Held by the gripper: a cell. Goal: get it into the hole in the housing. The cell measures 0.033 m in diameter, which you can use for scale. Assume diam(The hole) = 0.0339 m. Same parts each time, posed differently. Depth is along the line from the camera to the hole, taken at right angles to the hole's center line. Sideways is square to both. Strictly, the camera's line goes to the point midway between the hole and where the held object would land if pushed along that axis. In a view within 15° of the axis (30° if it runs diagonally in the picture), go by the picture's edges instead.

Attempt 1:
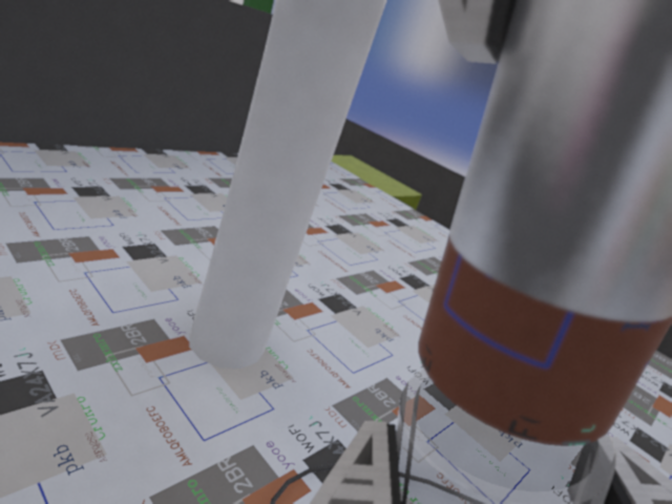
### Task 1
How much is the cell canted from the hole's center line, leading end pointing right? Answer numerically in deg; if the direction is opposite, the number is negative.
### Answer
-8

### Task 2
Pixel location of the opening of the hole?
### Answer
(501, 416)

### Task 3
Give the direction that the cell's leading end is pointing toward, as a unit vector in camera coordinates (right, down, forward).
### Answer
[-0.16, 0.89, 0.43]

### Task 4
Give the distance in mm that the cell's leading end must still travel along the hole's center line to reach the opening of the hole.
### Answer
15 mm

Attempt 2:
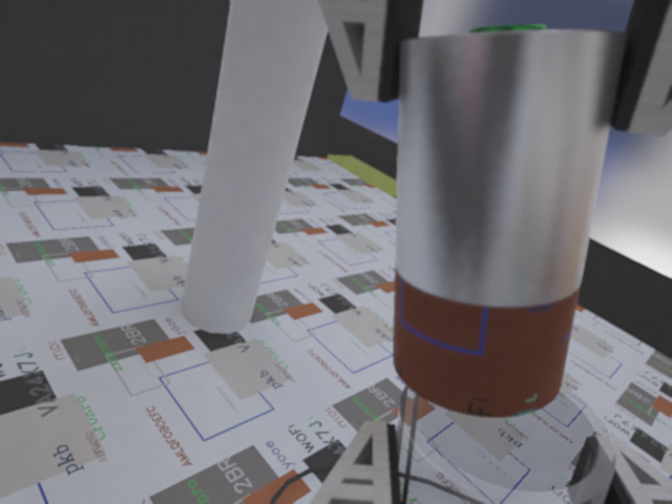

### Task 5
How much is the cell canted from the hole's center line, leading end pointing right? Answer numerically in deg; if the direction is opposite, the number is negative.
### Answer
3

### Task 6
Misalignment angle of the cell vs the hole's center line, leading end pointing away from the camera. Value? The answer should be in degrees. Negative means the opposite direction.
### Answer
0

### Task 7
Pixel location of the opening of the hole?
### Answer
(501, 416)

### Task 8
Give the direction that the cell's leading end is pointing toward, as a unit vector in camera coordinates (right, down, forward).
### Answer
[0.02, 0.93, 0.36]

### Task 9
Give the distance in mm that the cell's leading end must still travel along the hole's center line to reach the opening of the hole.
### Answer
6 mm
